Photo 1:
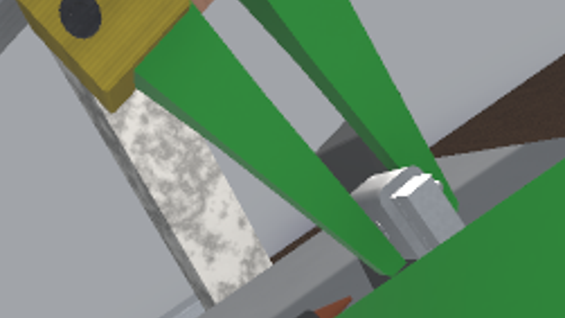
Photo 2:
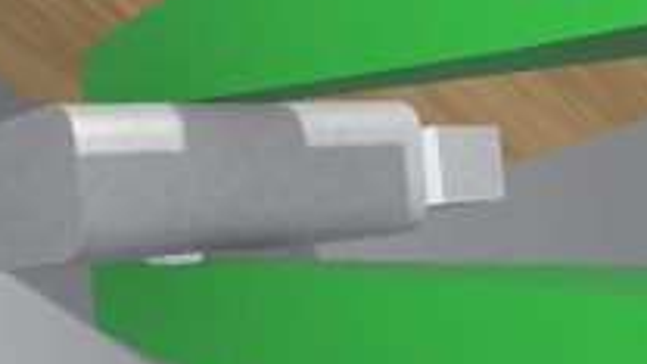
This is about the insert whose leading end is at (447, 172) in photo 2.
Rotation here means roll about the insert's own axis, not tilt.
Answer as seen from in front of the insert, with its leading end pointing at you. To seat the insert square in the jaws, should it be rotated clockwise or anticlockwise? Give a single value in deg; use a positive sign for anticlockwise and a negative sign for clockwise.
+5

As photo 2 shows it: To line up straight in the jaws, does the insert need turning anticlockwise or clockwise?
Clockwise

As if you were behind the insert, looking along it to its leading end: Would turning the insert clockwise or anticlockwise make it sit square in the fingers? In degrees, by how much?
Clockwise, 5 degrees
